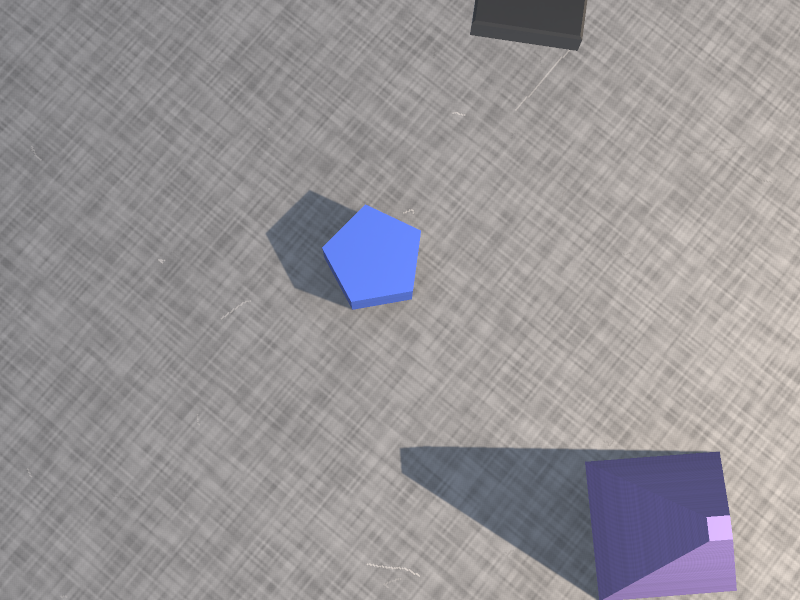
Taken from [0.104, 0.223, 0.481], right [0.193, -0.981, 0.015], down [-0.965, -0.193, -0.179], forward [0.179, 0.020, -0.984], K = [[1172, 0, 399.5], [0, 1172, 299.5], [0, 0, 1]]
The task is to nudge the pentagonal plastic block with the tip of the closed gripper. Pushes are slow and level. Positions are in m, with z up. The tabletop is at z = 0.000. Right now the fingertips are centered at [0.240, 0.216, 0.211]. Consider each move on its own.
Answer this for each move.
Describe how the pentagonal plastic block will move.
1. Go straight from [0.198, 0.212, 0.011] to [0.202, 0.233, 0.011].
It slides along with almost no turn.
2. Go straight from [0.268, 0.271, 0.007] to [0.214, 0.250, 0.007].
It slides along with almost no turn.
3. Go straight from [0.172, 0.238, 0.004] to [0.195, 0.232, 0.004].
It slides, and turns counterclockwise by about 25° (seen from above).
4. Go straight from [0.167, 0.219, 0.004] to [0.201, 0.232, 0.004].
It slides, and turns counterclockwise by about 25° (seen from above).
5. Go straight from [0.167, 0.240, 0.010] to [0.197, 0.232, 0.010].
It slides, and turns counterclockwise by about 25° (seen from above).
